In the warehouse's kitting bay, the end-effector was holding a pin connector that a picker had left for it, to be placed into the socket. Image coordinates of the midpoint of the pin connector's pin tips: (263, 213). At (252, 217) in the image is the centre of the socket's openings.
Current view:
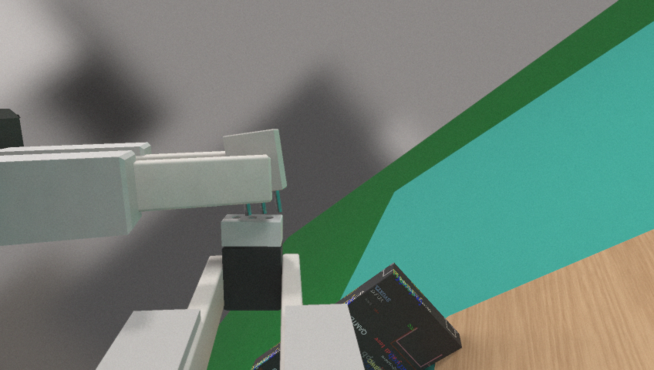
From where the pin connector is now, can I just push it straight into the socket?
Not yet. Tilt the pin connector's rear end 8° to the right and 5° toward the viewer, pivoting on its tip. Turn it 9° anticlockwise, as seen from its rear end. Move the pin connector 3 mm to the left. Then slide it straight in.

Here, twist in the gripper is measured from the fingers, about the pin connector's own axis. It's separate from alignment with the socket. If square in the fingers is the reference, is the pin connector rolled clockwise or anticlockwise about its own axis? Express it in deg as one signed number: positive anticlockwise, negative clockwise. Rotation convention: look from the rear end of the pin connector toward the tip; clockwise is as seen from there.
-22

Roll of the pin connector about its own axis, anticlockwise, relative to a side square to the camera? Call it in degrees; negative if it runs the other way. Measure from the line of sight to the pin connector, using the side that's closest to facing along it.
-18
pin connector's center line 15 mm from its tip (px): (256, 167)
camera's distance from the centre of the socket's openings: 13.3 cm
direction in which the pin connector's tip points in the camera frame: [0.13, 0.98, 0.13]
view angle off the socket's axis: 75°
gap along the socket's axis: 1 mm
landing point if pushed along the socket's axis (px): (263, 216)
